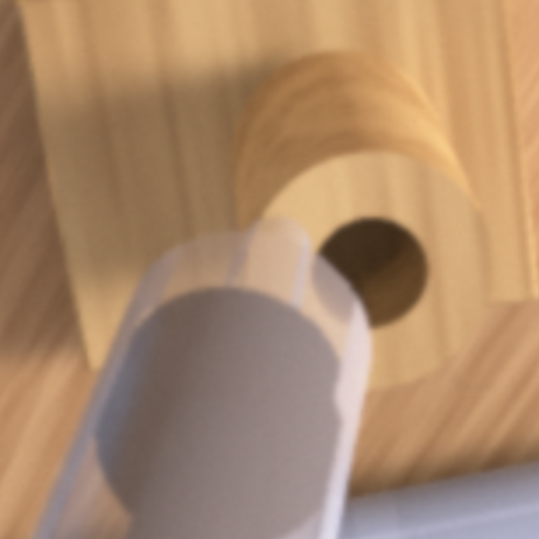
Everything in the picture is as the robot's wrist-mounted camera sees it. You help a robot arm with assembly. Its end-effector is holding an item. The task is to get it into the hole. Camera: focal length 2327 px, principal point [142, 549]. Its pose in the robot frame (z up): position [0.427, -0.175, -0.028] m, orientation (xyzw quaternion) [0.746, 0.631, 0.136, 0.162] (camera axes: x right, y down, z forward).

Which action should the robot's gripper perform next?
Tilt the item's tail end 10.6° right and 3.2° towards the camera, pivoting on its tip. Shift the item 0.5 cm right and 0.7 cm away from the camera. Then slide it straight in.
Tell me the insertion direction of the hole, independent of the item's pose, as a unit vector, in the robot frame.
[0.00, 0.00, -1.00]
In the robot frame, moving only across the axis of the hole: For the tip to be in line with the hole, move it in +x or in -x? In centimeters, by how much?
+x, 0.6 cm
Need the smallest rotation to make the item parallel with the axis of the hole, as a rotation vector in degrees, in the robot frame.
[-10, -4, 0]
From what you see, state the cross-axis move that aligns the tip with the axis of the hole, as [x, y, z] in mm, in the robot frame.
[6.3, 5.8, 0.0]
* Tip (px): [277, 245]
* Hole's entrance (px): [370, 273]
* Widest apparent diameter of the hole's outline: 118 px
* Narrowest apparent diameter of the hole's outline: 110 px
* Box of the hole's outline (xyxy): [311, 216, 428, 328]
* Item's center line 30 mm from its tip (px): [205, 478]
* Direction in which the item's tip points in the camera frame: [0.17, -0.50, 0.85]
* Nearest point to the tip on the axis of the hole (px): [385, 327]
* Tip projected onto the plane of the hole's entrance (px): [268, 195]
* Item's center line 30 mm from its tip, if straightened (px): [308, 427]
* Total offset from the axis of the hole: 0.9 cm
